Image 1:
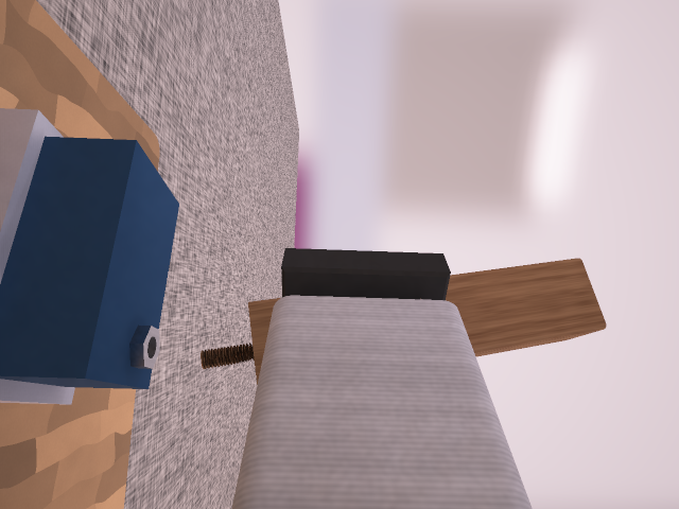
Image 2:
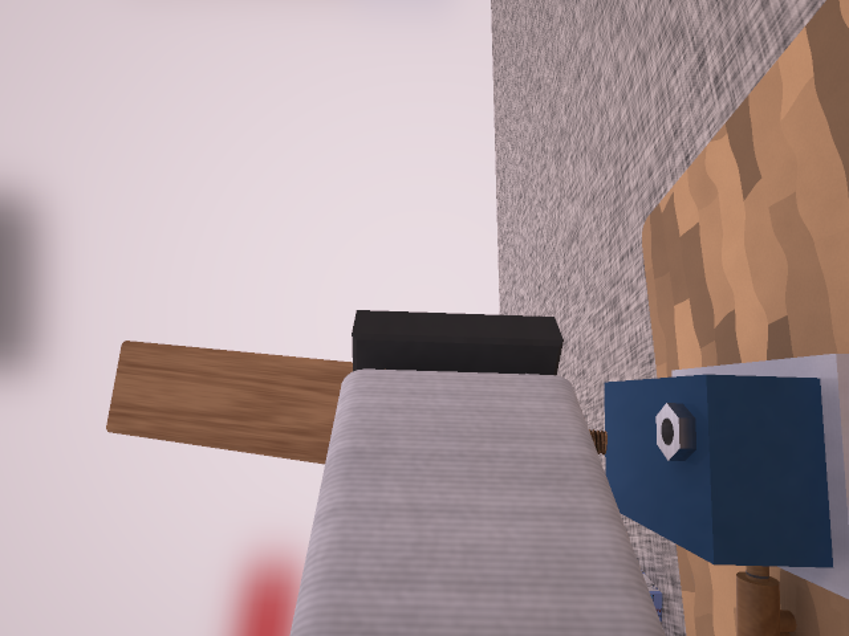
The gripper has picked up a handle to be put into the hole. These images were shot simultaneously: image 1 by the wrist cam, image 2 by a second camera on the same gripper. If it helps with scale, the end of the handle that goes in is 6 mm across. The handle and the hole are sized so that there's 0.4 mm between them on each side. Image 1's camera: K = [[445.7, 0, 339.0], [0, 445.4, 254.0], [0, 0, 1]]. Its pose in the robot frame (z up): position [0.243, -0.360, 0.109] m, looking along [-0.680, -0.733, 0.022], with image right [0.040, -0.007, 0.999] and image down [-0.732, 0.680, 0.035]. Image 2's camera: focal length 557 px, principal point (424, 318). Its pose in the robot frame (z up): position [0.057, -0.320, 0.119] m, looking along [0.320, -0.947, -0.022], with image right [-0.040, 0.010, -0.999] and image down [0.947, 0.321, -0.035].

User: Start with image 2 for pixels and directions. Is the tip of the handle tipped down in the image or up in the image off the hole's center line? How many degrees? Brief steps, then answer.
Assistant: Tip at (605, 443)
50 mm back along its center line: (404, 418)
If it were straight, that would be at (398, 436)
The difference has a component of 18.5 px up in the image
At about 4.1 px/mm, that's 18.5 / 4.1 = 4.5 mm
Its tail end leans asin(4.5 / 50) = 5° that way, so its tip points down in the image
So: down, 5°
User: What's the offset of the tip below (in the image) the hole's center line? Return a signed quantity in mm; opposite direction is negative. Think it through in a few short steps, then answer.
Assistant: Tip at (605, 443), hole at (667, 431)
Gap along the axis ≈ 16.8 mm
Pushed straight in, it lands at (674, 445)
Its miss has a component of 13.2 px down in the image
Scale that way ≈ 4.17 px/mm
Offset = 13.2 / 4.17 = 3.2 mm
So: 3.2
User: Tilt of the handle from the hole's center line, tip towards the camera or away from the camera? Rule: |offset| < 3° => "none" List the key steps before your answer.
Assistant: If it were straight, the handle would be seen about 71° from end-on
It's seen about 82° from end-on
Its tail end leans 82 - 71 = 11° away from the camera, so its tip points towards the camera
So: towards
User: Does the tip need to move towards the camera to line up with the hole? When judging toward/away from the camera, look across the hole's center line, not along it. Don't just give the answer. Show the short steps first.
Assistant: Image 2: tip at (605, 443), hole at (667, 431)
Image 1: tip at (202, 359), hole at (152, 347)
Let g be the gap along the axis, d the offset away from image 2's camera, and s the offset downward in image 2
s ≈ 3.2 mm
In image 2 it looks 13.8 mm out along the axis: 0.91 g + 0.42 d = 13.8
In image 1 it looks 3.2 mm across the axis (down is positive): -1.0 d - 0.08 s = 3.2
Solving: g = 16.8 mm, d = -3.5 mm
So: no
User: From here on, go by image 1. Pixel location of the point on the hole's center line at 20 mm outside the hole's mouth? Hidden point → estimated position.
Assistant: (216, 349)
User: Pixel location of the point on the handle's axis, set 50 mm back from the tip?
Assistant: (362, 334)
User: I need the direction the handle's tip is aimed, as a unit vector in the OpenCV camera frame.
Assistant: [-0.98, 0.13, -0.16]
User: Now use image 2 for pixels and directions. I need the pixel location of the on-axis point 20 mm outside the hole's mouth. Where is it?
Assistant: (587, 429)
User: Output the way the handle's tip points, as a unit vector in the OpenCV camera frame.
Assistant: [0.98, 0.08, -0.19]
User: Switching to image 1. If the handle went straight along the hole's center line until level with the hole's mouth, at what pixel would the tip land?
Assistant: (146, 358)
